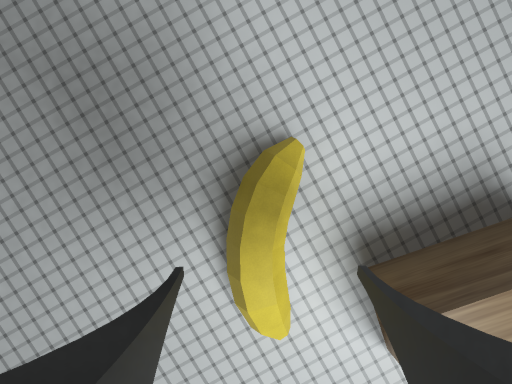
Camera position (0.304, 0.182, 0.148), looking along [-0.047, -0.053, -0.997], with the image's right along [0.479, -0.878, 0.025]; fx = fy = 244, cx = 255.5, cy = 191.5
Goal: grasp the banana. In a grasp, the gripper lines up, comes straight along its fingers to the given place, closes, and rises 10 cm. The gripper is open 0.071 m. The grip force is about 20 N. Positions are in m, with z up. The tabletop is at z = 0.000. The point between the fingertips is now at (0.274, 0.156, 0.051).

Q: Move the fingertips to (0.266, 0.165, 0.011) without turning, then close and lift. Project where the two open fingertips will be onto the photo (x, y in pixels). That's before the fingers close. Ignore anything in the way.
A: (182, 248) and (307, 247)

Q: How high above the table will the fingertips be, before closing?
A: 0.011 m

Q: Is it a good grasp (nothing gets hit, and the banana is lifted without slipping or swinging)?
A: Yes.
